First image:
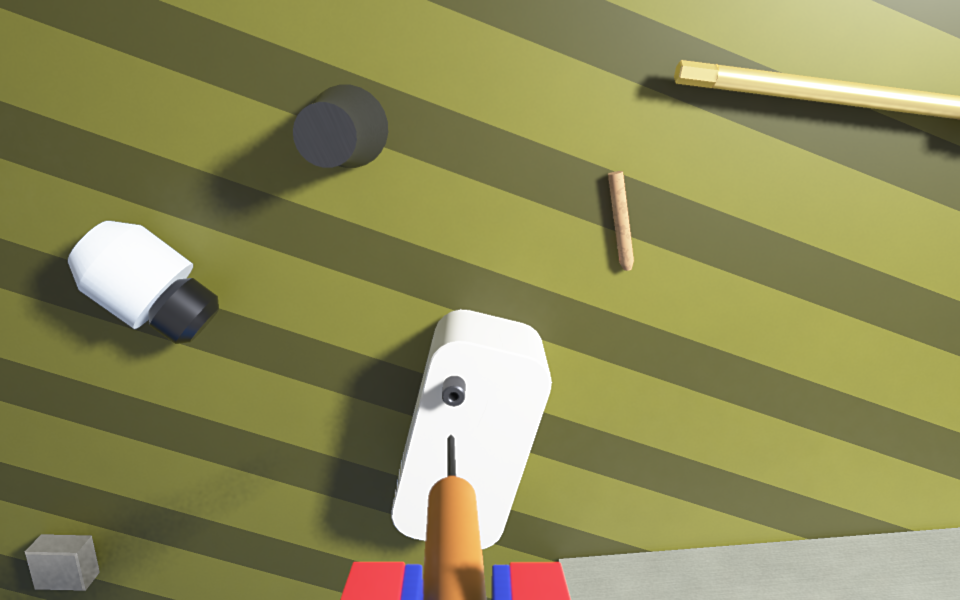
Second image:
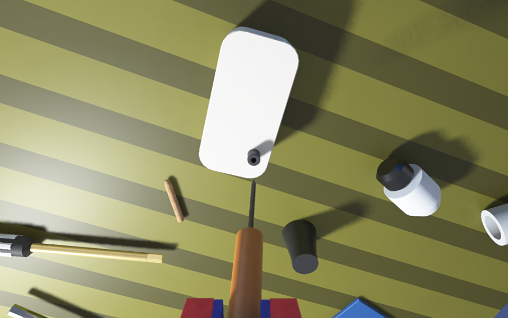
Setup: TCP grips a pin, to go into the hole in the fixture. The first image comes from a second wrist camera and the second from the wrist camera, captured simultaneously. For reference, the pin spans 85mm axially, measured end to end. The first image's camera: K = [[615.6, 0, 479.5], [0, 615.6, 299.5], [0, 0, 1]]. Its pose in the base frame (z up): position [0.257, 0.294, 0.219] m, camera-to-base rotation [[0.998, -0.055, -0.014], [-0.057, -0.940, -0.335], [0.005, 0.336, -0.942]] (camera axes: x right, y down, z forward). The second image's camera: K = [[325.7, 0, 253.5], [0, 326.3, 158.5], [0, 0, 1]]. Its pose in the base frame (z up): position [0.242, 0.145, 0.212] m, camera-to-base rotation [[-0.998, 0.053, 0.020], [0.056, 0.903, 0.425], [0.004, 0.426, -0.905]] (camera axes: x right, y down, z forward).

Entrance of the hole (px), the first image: (453, 397)
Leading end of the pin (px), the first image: (450, 434)
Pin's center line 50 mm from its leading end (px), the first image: (453, 551)
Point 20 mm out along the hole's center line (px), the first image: (450, 436)
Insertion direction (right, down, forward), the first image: [-0.01, -0.34, 0.94]
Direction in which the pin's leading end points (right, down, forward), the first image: [-0.05, -0.17, 0.98]
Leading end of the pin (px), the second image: (254, 179)
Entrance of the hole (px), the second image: (253, 160)
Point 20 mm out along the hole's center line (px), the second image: (254, 180)
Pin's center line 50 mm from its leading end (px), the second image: (246, 281)
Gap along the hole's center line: 19.2 mm
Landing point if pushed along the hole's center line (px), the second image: (253, 160)
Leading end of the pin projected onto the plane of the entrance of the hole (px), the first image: (453, 396)
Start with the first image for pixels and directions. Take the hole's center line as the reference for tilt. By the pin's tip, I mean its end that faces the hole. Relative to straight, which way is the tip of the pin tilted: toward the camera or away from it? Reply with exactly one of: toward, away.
away
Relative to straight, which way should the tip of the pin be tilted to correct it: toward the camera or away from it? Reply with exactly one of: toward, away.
toward
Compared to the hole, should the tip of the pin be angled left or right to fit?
Right.
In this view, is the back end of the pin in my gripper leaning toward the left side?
No
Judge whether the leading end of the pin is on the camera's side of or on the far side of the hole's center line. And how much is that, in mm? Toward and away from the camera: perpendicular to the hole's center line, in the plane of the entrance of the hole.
Camera's side, 0.1 mm
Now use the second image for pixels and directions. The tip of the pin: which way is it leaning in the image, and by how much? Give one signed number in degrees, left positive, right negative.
-2.9°
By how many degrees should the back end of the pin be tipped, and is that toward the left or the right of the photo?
2.9°, toward the right.
